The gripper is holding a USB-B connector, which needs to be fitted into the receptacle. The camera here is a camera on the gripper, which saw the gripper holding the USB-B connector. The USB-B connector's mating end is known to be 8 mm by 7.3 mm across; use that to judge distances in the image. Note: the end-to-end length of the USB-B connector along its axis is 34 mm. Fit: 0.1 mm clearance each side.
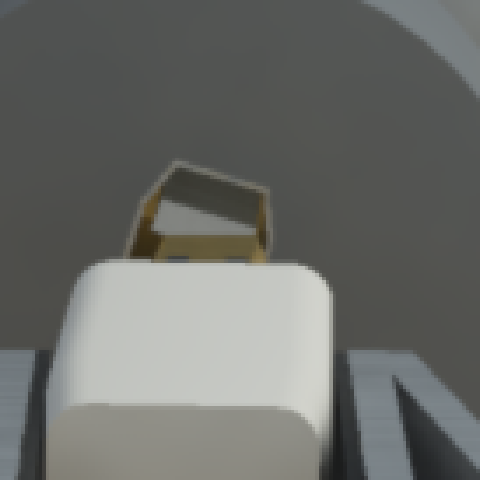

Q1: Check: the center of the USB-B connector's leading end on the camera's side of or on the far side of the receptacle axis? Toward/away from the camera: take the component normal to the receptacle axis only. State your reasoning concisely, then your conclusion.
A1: Tip at (210, 290), receptacle at (203, 233)
Gap along the axis ≈ 7.2 mm
Pushed straight in, it lands at (216, 255)
Its miss has a component of 19.8 px away from the camera
Scale that way ≈ 14.97 px/mm
Offset = 19.8 / 14.97 = 1.3 mm
=> Far side

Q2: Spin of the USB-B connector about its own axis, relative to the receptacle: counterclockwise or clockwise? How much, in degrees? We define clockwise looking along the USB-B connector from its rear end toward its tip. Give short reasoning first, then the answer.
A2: Across its tip, its midline runs from (145, 289) to (275, 291)
Matched to the receptacle, that would run from (148, 271) to (272, 309)
So it's rolled about 17° counterclockwise
=> Counterclockwise, 17°

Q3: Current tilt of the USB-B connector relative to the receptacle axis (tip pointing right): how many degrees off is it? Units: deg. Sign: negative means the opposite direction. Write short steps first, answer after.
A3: Tip at (210, 290)
20 mm back along its center line: (195, 405)
If it were straight, that would be at (191, 403)
The difference has a component of 4.0 px right
At about 18.25 px/mm, that's 4.0 / 18.25 = 0.2 mm
Its rear end leans asin(0.2 / 20) = 1° that way, so its tip points left
=> -1

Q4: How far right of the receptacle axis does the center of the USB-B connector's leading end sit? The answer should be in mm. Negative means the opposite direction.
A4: +1.1
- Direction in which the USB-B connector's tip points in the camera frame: [0.02, -0.22, 0.98]
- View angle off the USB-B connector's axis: 18°
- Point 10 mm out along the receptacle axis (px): (194, 281)
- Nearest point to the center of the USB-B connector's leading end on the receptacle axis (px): (196, 267)
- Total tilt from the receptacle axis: 1°
